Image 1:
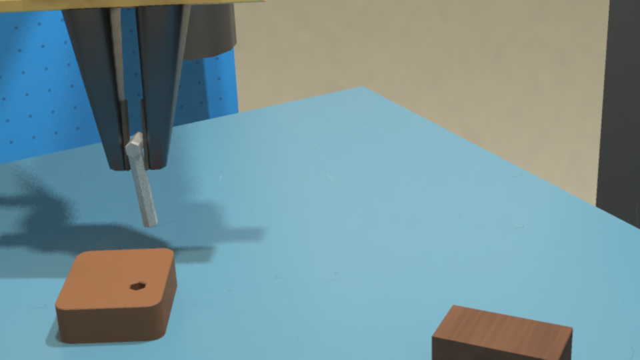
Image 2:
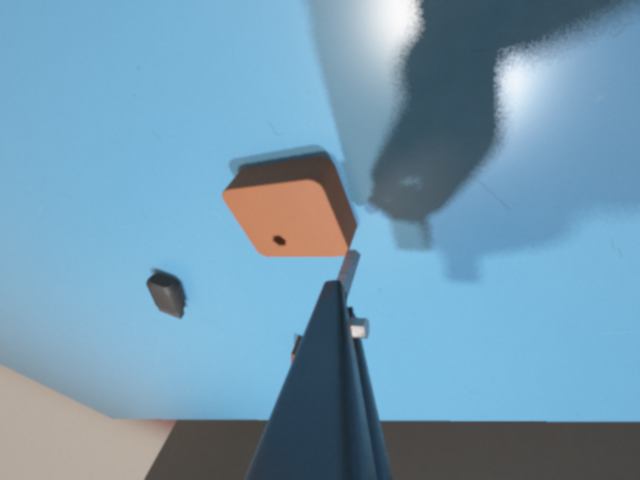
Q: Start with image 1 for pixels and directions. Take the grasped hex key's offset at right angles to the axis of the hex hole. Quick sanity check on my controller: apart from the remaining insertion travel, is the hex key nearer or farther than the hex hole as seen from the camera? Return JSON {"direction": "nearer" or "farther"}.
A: {"direction": "farther"}
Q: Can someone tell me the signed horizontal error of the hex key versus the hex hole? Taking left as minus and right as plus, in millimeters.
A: +10 mm
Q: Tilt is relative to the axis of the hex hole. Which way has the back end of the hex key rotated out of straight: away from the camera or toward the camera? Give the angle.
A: Away from the camera, 4.9°
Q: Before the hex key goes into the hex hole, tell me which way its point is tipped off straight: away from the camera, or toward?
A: Toward
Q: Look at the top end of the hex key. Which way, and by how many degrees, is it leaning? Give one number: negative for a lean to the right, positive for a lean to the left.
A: +5.3°
